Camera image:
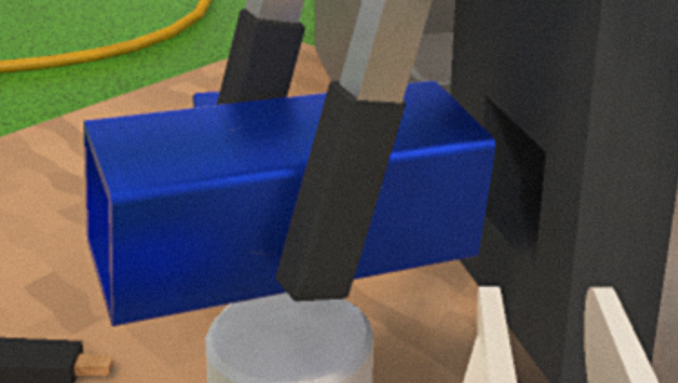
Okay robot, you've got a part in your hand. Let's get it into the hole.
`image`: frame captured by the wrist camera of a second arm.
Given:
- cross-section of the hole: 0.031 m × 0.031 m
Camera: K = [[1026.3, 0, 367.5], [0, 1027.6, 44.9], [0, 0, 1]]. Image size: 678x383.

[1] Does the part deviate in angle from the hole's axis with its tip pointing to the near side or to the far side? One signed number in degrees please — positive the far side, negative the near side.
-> +5
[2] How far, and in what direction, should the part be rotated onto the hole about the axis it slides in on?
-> 4 degrees counterclockwise
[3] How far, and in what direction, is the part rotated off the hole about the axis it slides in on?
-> 4 degrees clockwise
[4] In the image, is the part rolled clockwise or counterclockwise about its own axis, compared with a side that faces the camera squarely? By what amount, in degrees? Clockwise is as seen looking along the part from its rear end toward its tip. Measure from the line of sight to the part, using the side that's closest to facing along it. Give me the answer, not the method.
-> clockwise, 34°
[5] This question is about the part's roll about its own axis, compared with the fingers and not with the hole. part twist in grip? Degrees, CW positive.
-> +3°
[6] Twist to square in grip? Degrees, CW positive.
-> -3°
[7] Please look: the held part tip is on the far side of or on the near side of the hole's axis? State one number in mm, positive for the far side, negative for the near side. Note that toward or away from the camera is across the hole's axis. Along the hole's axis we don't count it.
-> -8.7
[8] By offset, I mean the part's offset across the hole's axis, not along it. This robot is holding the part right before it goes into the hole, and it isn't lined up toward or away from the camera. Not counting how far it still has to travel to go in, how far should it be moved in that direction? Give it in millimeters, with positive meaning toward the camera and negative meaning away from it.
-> -8.7 mm
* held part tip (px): [454, 166]
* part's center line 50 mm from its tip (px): [237, 199]
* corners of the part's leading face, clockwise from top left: [431, 76], [496, 140], [477, 260], [417, 188]
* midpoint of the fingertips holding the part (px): [267, 235]
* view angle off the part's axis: 63°
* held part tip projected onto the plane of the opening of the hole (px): [521, 156]
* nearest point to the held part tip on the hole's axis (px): [444, 191]
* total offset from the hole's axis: 10.2 mm
